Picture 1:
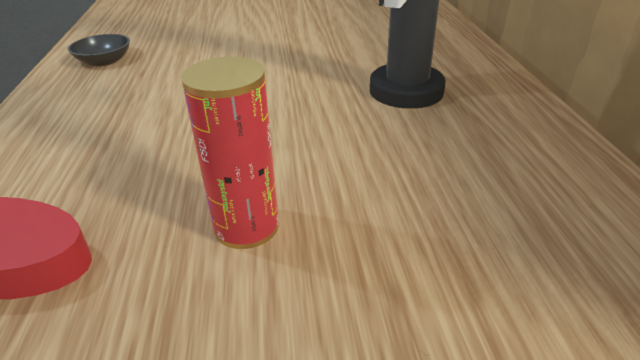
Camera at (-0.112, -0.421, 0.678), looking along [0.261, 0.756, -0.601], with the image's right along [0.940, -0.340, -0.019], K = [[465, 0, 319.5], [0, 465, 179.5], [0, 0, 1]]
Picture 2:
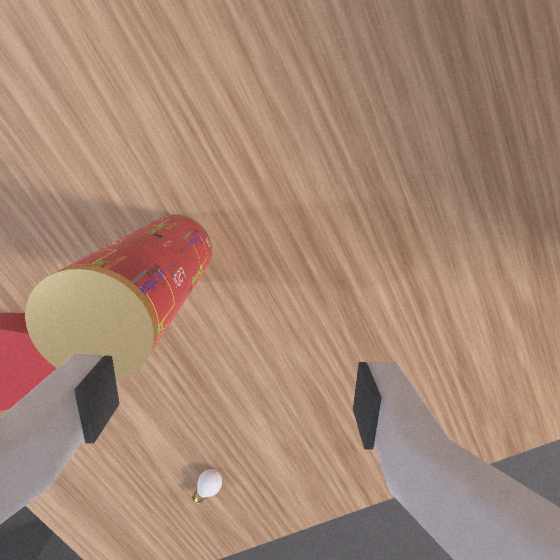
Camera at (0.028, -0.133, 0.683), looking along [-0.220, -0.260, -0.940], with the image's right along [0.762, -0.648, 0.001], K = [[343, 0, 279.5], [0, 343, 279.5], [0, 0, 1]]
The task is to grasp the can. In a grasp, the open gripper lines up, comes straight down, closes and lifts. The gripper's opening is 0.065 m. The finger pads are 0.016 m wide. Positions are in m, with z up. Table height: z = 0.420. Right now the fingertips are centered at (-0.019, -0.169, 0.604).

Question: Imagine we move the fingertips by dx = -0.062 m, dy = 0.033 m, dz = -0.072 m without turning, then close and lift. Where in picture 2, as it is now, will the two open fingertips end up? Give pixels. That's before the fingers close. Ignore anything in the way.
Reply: (45, 315) and (181, 318)

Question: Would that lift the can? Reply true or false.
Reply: true

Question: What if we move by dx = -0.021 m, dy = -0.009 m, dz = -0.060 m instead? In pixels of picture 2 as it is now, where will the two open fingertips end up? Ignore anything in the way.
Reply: (160, 336) and (303, 340)

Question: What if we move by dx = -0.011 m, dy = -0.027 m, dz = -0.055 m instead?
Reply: (201, 356) and (345, 360)

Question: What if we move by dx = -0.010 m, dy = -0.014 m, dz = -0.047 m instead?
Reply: (177, 346) and (333, 350)

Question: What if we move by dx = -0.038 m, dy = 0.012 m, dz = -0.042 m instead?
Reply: (76, 348) and (238, 352)

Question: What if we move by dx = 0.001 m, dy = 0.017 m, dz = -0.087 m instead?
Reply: (170, 249) and (301, 253)

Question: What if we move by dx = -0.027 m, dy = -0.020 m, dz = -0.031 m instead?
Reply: (145, 402) and (312, 406)

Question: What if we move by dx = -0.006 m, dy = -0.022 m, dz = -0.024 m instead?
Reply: (182, 386) and (363, 390)

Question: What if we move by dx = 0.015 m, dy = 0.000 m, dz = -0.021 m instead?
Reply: (175, 315) and (378, 320)
